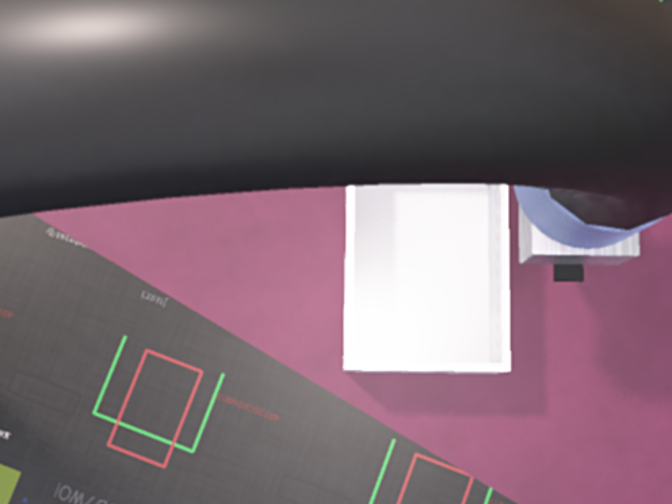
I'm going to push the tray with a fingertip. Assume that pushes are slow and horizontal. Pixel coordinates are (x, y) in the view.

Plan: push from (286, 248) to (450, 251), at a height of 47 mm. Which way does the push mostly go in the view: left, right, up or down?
right

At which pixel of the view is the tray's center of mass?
(422, 258)

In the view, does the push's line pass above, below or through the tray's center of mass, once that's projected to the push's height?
Through it

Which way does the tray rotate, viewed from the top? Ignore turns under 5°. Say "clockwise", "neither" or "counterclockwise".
neither
